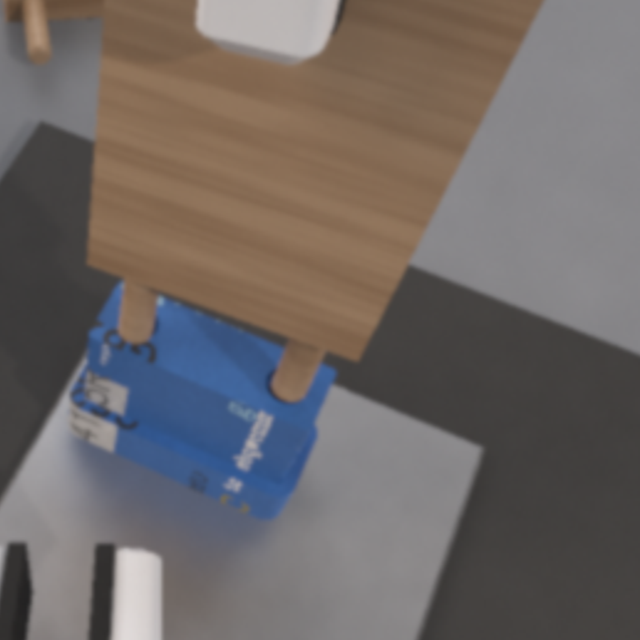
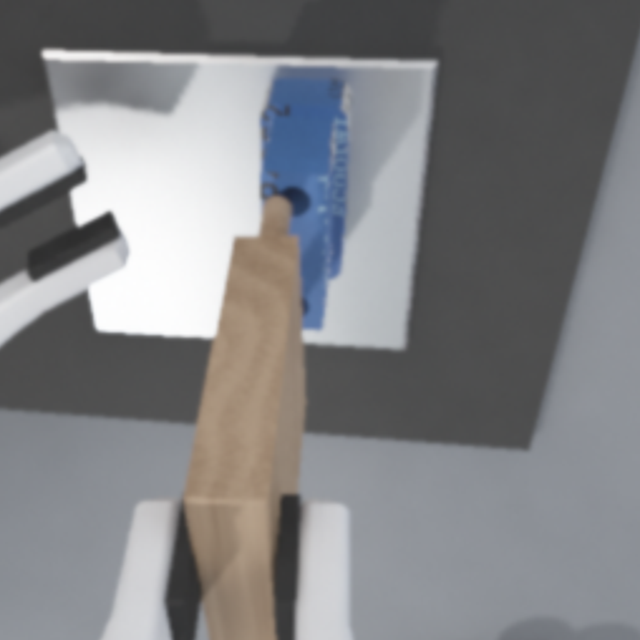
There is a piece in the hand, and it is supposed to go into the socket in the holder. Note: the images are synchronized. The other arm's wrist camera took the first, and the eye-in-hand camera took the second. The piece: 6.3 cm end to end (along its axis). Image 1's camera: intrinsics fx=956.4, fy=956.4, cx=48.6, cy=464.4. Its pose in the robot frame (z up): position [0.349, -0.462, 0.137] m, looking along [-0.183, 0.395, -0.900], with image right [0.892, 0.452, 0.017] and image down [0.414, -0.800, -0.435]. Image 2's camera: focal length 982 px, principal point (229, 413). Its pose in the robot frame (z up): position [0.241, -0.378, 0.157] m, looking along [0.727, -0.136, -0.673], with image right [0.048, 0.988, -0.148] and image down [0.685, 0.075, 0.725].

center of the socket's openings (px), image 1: (211, 353)
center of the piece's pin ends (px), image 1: (210, 360)
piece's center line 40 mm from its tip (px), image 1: (278, 114)
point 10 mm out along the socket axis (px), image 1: (225, 308)
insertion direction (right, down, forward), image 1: [-0.02, 0.43, 0.90]
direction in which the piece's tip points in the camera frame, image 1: [-0.01, 0.47, 0.88]
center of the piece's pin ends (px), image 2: (280, 262)
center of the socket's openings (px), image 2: (293, 256)
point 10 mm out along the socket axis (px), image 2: (286, 296)
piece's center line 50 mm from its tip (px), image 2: (248, 502)
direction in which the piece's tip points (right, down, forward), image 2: [0.12, -0.71, 0.70]
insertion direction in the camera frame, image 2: [0.15, -0.72, 0.67]
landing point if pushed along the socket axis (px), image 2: (281, 258)
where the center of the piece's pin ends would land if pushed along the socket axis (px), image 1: (208, 365)
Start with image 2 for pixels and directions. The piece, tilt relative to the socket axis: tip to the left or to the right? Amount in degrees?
left, 2°
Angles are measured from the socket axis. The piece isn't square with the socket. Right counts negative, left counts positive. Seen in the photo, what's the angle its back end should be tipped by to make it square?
2°
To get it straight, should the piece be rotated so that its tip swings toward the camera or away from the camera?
Toward the camera
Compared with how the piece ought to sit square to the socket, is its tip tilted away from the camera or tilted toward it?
Away from the camera
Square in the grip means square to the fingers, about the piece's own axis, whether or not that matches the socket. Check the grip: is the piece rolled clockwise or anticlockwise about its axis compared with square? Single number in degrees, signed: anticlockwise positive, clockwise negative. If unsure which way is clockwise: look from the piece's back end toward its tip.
0
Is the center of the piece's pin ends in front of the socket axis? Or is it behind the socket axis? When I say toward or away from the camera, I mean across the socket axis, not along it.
behind
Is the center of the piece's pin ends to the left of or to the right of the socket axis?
left
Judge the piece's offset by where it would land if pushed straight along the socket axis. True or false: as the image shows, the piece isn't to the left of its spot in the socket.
False
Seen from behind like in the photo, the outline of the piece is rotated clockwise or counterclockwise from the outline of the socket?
counterclockwise
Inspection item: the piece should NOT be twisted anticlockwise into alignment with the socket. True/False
True
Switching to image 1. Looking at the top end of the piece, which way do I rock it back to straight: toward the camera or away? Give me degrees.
Toward the camera, 2°
